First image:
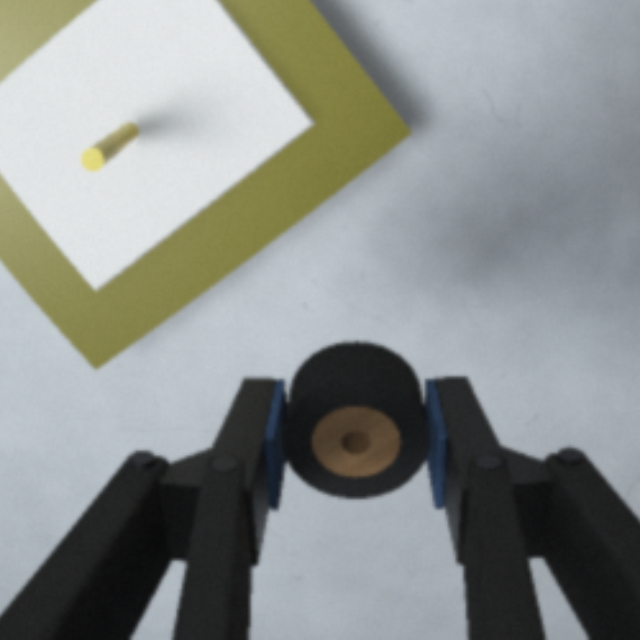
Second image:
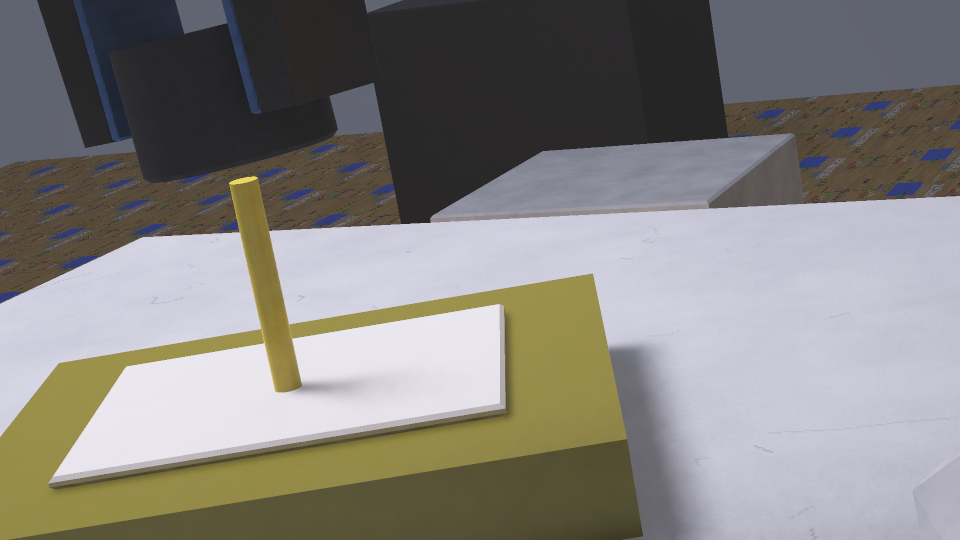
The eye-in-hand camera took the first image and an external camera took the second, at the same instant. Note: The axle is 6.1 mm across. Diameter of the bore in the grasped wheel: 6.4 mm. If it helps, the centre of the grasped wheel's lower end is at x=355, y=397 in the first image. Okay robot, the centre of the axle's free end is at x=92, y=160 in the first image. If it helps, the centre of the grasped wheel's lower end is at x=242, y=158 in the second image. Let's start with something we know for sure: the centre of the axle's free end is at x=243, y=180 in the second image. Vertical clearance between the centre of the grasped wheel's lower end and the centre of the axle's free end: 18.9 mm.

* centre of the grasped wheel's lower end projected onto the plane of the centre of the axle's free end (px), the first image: x=347, y=362
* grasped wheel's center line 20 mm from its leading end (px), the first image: x=356, y=440
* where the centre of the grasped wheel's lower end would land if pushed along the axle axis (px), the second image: x=266, y=270
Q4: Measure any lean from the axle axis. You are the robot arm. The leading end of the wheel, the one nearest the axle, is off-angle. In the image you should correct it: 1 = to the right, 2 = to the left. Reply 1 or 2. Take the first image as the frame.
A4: 2
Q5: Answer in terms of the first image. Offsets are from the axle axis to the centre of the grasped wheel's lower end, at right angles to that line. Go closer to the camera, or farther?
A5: Closer.
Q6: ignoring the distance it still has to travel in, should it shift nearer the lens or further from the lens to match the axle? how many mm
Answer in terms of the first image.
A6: nearer the lens, 39 mm
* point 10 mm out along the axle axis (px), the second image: x=233, y=134
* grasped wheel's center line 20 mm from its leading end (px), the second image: x=209, y=35
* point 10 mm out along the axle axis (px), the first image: x=81, y=168
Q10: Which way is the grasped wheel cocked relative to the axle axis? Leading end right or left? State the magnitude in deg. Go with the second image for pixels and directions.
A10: right, 3°
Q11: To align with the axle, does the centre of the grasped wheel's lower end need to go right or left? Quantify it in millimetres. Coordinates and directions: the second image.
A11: left, 1 mm
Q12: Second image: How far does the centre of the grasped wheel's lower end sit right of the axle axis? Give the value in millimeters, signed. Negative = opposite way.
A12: 1
